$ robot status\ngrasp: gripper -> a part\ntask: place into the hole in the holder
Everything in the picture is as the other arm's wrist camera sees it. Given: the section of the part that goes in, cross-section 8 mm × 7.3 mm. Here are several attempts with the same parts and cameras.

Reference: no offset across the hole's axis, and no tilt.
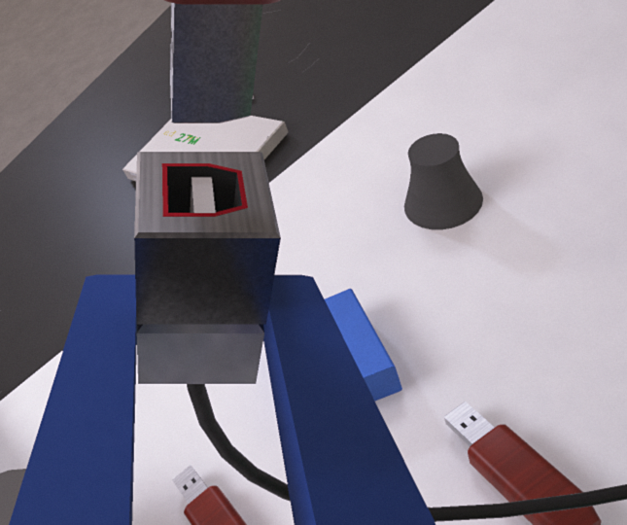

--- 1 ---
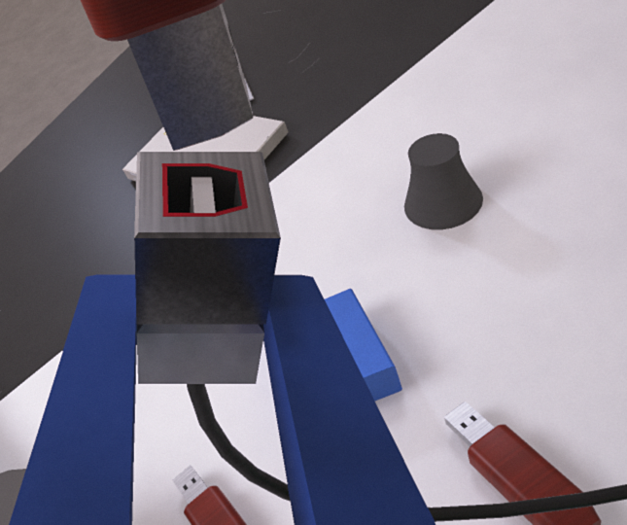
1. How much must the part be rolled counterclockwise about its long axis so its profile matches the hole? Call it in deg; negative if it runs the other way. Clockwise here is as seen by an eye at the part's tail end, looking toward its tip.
0
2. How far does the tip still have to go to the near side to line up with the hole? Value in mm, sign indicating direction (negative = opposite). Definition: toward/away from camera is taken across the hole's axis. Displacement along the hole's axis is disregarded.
-4.1
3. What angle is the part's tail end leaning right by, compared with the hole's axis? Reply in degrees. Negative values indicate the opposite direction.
-20
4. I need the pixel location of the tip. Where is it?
(211, 115)
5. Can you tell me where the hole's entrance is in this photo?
(203, 188)
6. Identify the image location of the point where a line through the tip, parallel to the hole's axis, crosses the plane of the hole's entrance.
(204, 213)

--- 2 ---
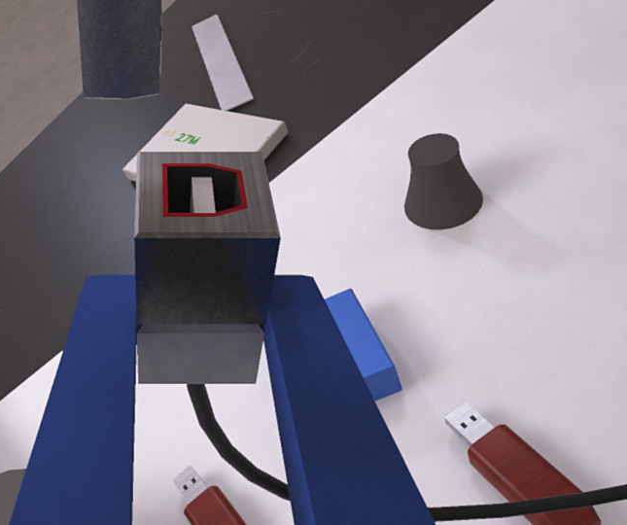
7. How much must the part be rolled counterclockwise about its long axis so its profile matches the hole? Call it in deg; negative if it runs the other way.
2
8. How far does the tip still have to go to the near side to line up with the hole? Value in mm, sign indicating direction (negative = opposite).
4.3
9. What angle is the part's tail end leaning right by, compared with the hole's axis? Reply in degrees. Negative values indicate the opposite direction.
1
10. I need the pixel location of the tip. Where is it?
(124, 80)
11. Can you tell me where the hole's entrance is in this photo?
(203, 188)
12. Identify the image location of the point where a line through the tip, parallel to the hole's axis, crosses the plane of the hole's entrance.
(126, 165)

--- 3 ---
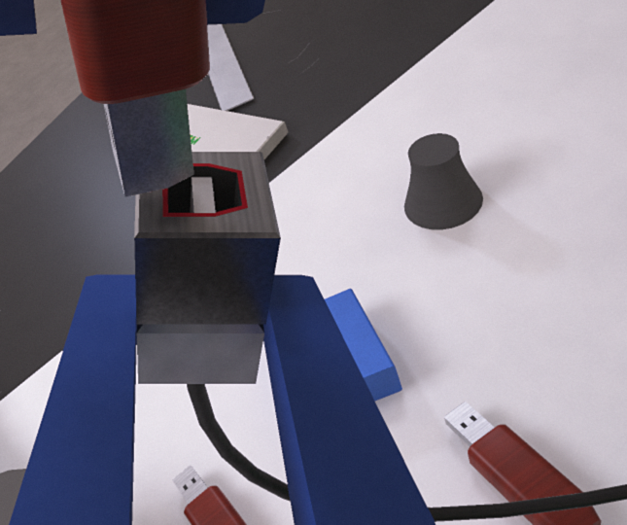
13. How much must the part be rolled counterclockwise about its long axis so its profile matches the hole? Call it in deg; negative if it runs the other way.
-11
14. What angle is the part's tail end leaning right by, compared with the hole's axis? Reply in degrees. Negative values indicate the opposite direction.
-7
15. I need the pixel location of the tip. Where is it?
(153, 168)
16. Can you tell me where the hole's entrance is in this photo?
(203, 188)
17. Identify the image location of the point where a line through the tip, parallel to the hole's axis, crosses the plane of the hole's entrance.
(153, 188)
